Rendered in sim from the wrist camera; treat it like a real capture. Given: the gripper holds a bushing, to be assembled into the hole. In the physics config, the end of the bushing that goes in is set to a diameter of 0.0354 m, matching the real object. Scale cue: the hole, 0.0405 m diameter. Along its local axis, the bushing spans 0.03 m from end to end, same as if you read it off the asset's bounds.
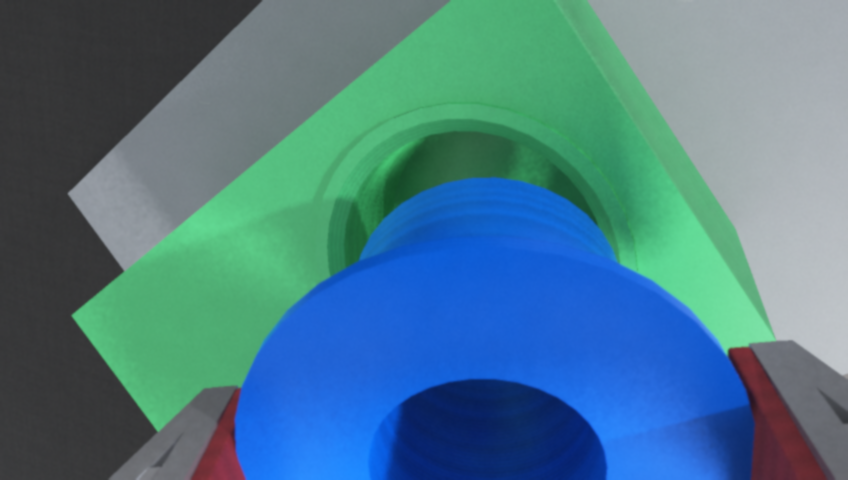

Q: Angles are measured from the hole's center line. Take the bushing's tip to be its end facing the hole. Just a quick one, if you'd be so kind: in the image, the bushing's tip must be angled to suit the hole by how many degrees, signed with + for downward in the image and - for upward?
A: +8.7°
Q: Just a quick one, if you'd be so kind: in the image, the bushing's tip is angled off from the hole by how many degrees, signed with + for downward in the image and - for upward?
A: -8.7°
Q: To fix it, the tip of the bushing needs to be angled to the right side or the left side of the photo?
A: It needs to be angled to the right side.
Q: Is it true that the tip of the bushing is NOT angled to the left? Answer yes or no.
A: no
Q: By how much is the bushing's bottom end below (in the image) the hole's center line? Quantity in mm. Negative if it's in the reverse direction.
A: 0.5
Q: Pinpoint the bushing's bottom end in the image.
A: (485, 300)
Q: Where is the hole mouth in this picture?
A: (463, 270)
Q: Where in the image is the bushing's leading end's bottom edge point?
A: (481, 403)
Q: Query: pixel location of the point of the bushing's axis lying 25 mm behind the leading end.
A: (485, 436)
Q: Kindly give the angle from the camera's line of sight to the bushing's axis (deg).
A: 32.7°
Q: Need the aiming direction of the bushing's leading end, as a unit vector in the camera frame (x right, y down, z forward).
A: [0.09, -0.46, 0.88]
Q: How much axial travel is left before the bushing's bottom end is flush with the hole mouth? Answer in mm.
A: 8.4 mm
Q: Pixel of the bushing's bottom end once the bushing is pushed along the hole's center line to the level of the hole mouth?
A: (499, 278)
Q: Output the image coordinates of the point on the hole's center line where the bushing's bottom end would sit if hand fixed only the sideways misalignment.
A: (446, 291)
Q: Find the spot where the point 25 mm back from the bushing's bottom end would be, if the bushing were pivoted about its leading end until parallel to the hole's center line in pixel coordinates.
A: (426, 398)
